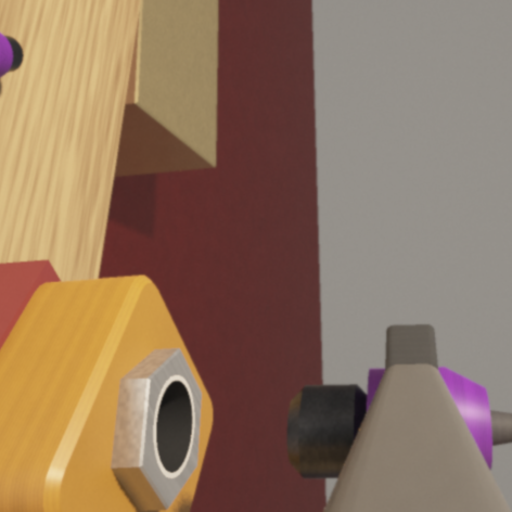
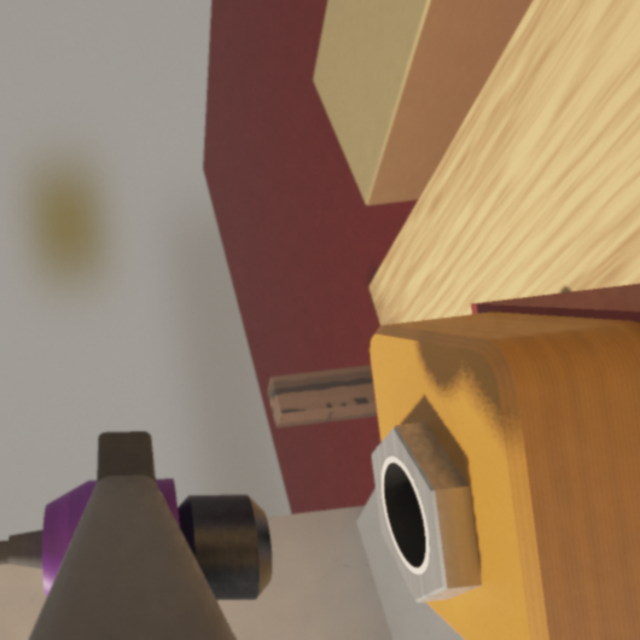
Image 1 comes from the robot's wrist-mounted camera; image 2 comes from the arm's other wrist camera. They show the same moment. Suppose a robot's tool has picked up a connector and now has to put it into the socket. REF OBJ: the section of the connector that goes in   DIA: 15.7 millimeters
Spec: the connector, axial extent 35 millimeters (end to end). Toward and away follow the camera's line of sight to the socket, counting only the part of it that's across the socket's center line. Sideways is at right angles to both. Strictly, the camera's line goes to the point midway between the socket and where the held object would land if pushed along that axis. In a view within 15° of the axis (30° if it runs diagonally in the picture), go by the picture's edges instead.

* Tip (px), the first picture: (292, 431)
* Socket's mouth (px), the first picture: (175, 425)
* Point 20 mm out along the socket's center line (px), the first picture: (278, 420)
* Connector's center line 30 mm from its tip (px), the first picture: (461, 428)
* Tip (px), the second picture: (265, 545)
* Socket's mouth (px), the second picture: (403, 514)
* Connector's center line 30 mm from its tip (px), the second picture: (75, 548)
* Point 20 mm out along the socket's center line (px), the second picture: (280, 528)
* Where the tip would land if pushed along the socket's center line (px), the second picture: (412, 528)
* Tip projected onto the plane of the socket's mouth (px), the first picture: (168, 436)
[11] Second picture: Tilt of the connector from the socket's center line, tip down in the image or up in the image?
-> Down
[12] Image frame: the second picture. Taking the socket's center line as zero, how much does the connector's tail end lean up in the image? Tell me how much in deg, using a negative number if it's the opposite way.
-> 5
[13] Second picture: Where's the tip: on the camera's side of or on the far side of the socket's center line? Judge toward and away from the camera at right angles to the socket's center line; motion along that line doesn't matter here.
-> Camera's side
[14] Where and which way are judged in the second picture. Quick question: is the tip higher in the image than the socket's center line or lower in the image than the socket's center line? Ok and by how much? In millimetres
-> Lower, 2.3 mm
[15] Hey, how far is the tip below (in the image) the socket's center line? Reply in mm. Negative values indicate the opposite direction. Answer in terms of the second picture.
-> 2.3
